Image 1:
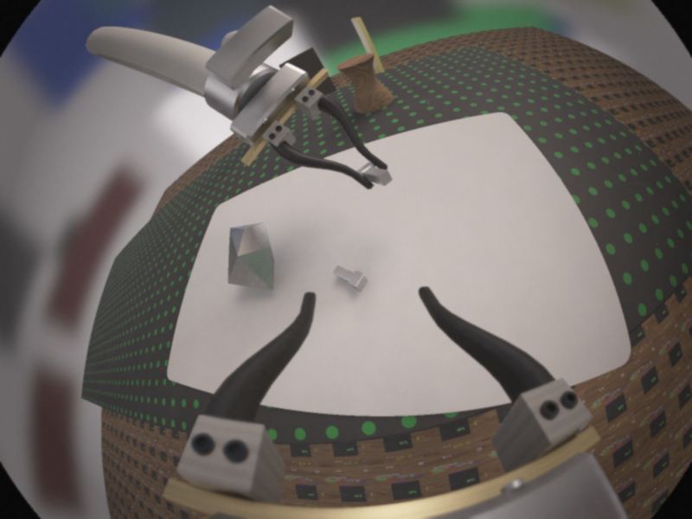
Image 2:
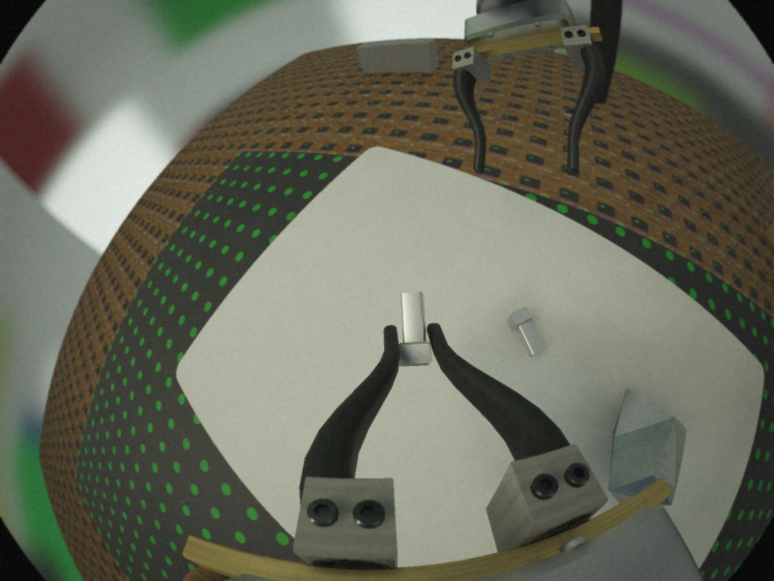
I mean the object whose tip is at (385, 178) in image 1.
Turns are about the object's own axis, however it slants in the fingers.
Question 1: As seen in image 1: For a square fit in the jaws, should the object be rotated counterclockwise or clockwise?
Counterclockwise
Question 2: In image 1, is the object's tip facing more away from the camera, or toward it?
Toward
